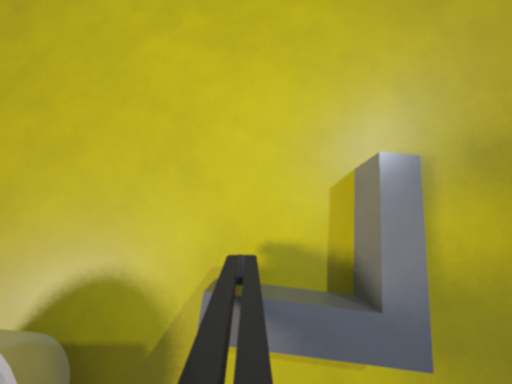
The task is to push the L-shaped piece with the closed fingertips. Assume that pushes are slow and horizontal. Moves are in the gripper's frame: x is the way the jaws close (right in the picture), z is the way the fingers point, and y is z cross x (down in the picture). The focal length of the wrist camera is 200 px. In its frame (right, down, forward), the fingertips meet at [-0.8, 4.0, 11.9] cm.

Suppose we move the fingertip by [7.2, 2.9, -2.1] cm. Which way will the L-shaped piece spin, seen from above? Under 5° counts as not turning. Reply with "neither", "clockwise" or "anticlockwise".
anticlockwise

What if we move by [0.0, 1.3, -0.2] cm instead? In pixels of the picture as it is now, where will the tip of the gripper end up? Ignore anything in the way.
[242, 277]

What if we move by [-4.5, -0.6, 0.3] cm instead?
[168, 246]

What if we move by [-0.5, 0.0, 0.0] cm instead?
[233, 258]

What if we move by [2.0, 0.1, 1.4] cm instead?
[274, 244]

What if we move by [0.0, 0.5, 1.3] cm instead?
[243, 251]
